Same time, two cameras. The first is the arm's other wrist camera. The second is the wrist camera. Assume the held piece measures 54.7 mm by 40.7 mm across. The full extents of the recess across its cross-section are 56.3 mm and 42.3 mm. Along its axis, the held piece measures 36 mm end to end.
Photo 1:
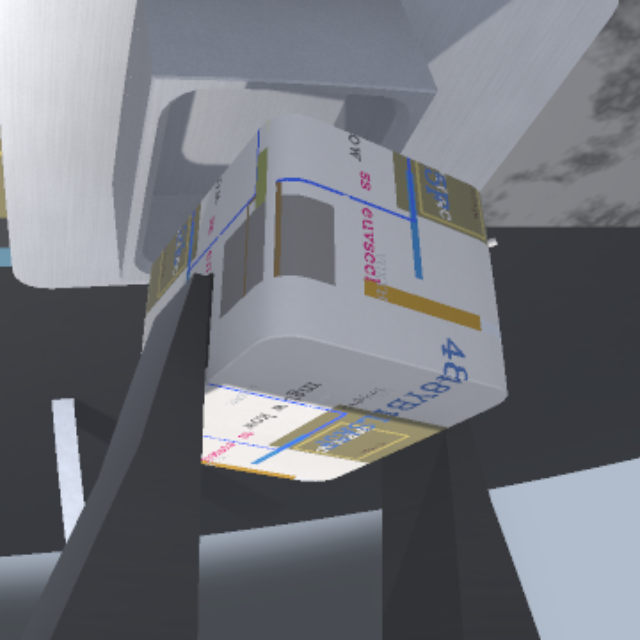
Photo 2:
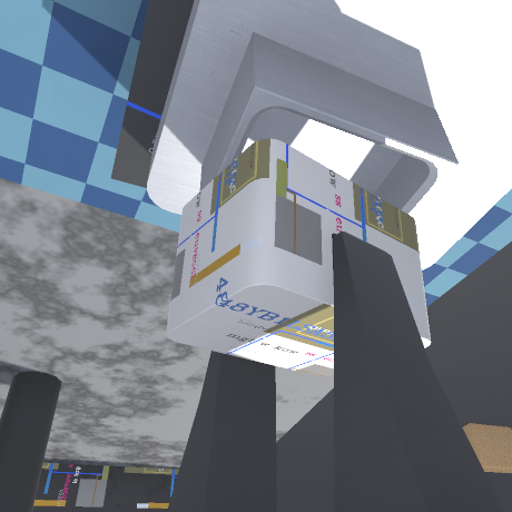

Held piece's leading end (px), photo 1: (304, 236)
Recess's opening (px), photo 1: (260, 196)
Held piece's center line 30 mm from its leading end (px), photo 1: (304, 393)
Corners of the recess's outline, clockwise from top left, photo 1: (175, 95), (409, 105), (319, 266), (140, 272)
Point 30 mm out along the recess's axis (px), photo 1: (288, 331)
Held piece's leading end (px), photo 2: (301, 217)
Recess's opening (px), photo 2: (323, 194)
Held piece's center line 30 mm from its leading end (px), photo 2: (301, 319)
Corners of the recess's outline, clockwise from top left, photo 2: (264, 106), (439, 170), (366, 256), (214, 216)
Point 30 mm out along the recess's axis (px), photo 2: (335, 270)
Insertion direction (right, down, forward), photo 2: [-0.08, -0.79, 0.61]
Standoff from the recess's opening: 17 mm
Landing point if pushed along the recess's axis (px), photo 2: (296, 178)
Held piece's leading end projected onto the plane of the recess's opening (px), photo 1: (287, 163)

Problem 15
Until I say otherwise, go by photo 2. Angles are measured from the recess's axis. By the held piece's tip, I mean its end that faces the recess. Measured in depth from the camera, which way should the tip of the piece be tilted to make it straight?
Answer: Away from the camera

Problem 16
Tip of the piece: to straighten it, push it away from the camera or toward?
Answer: Away

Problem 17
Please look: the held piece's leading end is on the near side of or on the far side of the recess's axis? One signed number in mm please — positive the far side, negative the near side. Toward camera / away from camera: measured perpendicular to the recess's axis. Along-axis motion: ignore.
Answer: -8

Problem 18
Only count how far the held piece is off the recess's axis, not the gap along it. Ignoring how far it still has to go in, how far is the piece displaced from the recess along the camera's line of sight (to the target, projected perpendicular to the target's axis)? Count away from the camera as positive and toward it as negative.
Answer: -8 mm

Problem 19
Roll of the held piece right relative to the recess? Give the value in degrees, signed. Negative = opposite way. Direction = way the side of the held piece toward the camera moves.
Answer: 15

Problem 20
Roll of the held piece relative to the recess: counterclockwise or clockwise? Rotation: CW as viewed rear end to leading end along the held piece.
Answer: Clockwise

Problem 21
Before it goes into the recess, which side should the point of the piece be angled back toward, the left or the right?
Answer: It should be angled back toward the left.

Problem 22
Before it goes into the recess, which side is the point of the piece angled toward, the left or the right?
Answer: It's angled toward the right.
